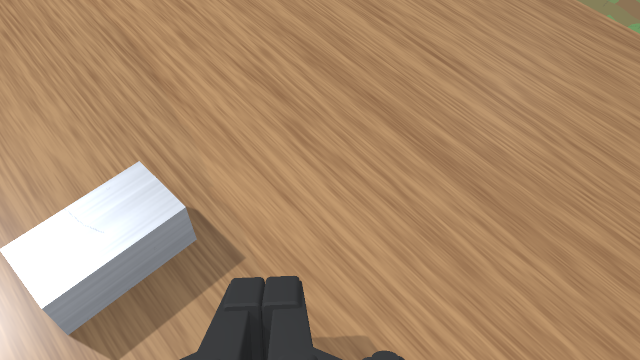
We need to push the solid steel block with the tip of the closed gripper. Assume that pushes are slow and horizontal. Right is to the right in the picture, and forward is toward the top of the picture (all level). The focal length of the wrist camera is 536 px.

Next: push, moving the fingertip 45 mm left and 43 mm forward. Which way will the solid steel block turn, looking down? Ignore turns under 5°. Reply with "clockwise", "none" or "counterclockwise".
counterclockwise
